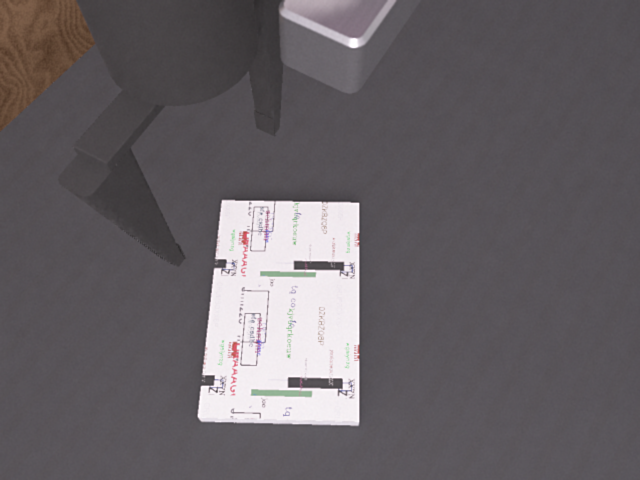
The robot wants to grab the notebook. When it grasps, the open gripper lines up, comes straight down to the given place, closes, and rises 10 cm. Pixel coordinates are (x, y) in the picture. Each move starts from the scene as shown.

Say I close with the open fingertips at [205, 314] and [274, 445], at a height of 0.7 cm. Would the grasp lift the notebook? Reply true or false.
false

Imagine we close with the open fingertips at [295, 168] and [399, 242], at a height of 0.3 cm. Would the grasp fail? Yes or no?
Yes
